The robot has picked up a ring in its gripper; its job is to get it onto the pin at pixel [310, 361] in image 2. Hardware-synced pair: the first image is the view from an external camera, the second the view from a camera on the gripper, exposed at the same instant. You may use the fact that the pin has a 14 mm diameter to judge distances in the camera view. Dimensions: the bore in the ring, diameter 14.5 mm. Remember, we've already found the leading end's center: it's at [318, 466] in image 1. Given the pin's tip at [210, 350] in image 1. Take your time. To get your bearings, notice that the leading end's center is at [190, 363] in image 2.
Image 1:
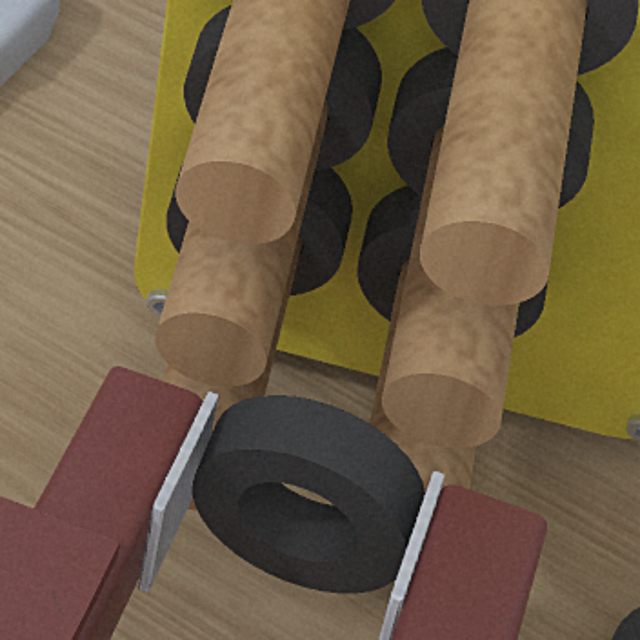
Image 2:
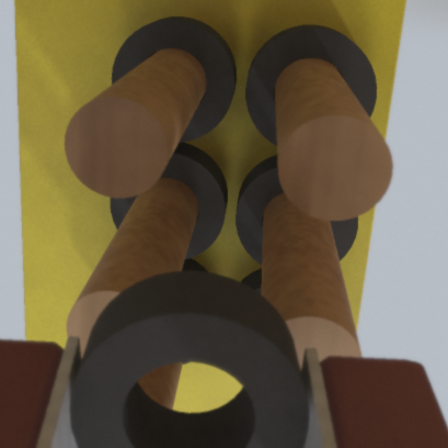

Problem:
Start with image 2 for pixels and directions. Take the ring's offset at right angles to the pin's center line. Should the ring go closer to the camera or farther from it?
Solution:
Farther

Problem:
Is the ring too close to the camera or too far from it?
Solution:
Too close

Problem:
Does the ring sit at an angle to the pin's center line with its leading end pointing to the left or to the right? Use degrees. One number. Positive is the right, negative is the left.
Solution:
-6

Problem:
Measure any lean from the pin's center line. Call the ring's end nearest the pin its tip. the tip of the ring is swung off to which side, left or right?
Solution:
left

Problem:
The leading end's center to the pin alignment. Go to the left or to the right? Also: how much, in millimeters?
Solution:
right, 15.5 mm

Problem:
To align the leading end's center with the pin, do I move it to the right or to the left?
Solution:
right

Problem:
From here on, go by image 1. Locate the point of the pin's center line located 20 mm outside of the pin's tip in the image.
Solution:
[175, 477]

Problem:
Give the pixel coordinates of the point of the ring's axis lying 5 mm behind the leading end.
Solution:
[306, 498]

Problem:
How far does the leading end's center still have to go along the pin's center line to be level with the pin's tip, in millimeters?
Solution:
9.5 mm

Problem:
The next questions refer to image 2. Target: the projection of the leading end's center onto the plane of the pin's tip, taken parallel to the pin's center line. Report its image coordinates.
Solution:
[200, 317]

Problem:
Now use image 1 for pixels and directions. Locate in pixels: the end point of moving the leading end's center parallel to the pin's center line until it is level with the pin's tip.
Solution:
[331, 405]

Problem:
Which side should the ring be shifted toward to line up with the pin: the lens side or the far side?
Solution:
the lens side

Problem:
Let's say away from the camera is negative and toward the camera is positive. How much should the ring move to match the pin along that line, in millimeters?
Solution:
+4.2 mm
